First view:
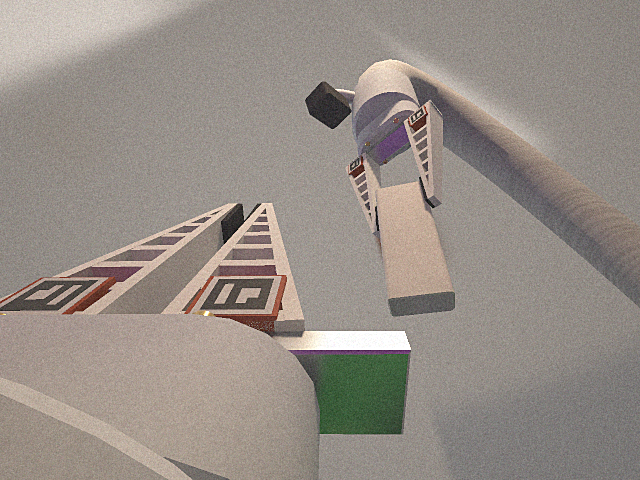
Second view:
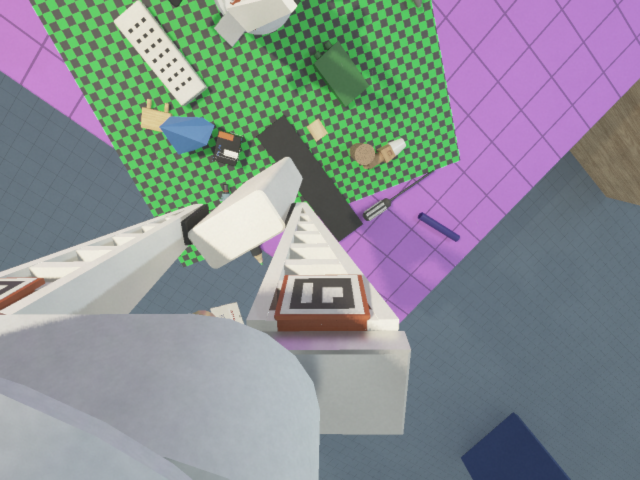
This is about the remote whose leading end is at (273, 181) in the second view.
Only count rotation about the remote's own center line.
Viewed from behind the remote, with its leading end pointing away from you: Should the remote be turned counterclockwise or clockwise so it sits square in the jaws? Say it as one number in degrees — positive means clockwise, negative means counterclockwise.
29
